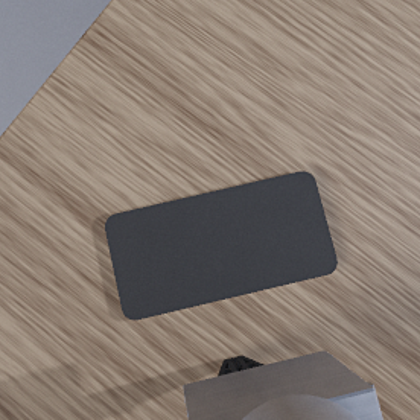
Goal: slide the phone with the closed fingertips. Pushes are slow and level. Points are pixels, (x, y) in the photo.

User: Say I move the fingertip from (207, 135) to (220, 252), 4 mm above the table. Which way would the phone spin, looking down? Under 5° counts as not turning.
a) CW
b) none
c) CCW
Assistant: b
